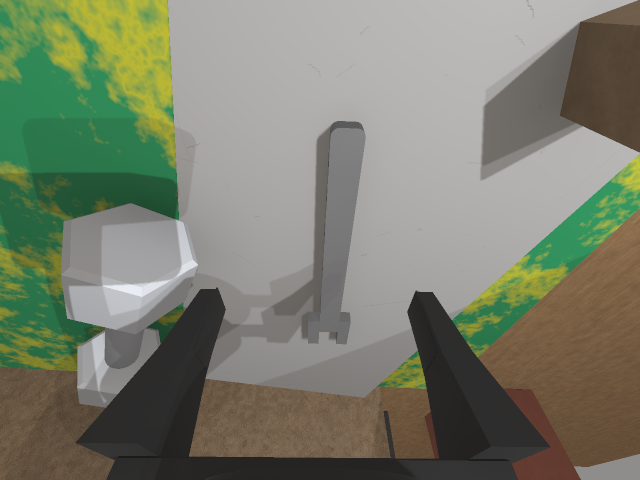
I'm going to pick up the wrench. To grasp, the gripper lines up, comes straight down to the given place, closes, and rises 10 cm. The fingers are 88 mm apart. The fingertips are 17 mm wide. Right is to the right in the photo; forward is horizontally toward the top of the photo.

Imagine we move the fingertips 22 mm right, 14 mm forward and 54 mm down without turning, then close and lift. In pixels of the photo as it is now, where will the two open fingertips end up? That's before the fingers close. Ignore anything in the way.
(279, 207) and (430, 209)

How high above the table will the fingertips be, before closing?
5 mm

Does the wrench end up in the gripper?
Yes

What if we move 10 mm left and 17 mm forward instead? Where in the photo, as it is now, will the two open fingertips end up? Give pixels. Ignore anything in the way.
(190, 274) and (397, 277)

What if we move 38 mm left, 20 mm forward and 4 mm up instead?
(112, 275) and (330, 278)

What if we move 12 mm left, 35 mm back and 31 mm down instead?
(230, 291) and (368, 293)

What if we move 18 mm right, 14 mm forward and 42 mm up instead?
(232, 381) and (511, 384)

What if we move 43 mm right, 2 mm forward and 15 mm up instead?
(313, 325) and (522, 327)
